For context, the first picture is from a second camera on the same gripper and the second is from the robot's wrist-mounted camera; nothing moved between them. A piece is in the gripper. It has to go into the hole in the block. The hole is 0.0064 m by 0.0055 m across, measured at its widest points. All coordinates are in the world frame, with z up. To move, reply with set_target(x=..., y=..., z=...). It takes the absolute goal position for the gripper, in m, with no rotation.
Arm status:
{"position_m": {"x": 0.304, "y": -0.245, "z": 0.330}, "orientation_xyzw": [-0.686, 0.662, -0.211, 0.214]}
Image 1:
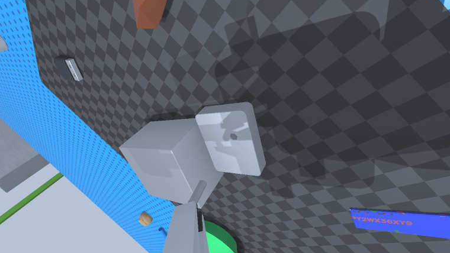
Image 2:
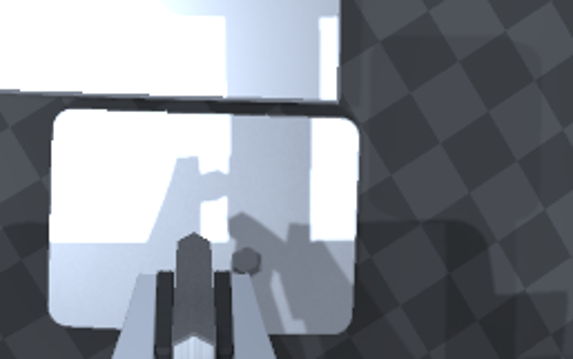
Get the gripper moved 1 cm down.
set_target(x=0.304, y=-0.245, z=0.320)

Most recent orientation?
[-0.686, 0.662, -0.211, 0.214]
